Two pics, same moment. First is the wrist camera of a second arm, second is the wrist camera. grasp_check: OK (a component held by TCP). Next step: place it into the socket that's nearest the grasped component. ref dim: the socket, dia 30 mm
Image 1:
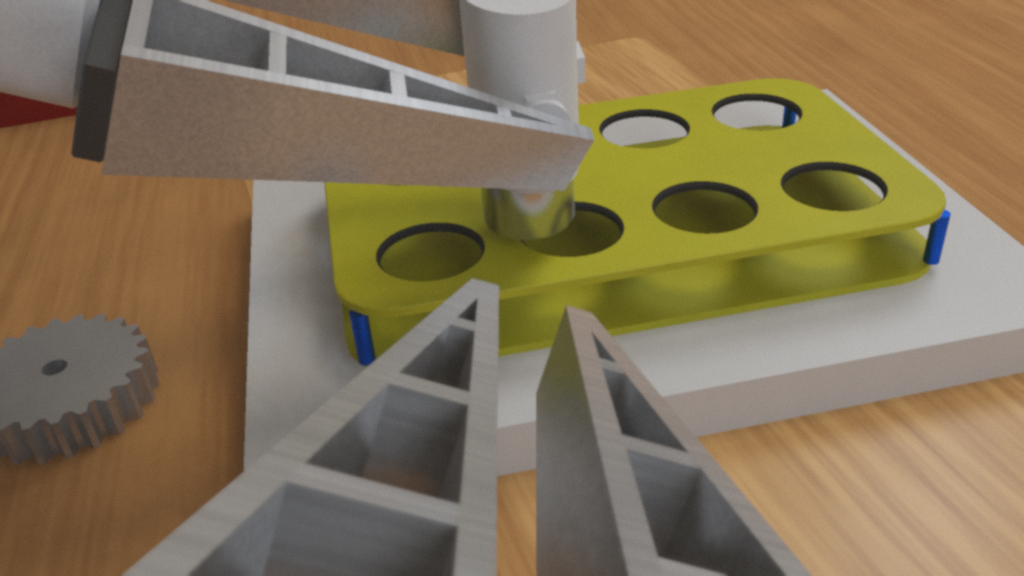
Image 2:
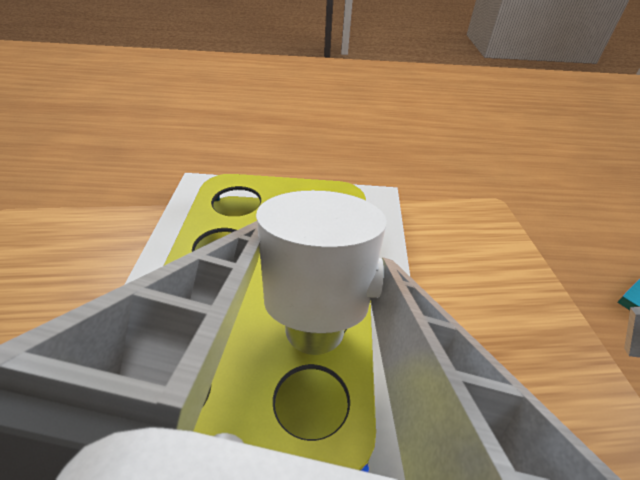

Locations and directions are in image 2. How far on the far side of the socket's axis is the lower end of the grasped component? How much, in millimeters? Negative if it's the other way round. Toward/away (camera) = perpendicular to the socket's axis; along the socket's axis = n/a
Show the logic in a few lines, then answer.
Image 2: tip at (314, 329), socket at (317, 315)
Image 1: tip at (529, 217), socket at (570, 227)
Let g be the gap along the axis, d the offset away from image 2's camera, and s the offset to the right in image 2
s ≈ -1.0 mm
In image 2 it looks -6.7 mm out along the axis: 0.58 g + 0.81 d = -6.7
In image 1 it looks 3.5 mm out along the axis: 0.85 g + 0.13 d - 0.5 s = 3.5
Solving: g = 5.4 mm, d = -12.1 mm
Answer: -12.1

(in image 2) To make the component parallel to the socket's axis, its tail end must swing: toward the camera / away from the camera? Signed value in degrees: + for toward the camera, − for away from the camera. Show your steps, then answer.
If it were straight, the component would be seen about 34° from end-on
It's seen about 34° from end-on
Its tail end leans 34 - 34 = 0°
Answer: 0

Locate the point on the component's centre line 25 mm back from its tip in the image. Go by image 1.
(524, 139)

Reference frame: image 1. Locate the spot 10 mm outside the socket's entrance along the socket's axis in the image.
(569, 198)

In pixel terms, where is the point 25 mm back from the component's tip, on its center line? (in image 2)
(316, 295)

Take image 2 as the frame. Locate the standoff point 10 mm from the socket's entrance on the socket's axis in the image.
(318, 302)

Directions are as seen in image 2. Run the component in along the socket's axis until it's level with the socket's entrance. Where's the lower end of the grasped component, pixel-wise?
(314, 336)

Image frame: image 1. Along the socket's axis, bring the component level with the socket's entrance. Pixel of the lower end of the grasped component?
(530, 232)

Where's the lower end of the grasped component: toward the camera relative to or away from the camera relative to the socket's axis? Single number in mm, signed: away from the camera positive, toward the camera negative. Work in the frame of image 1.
-1.7
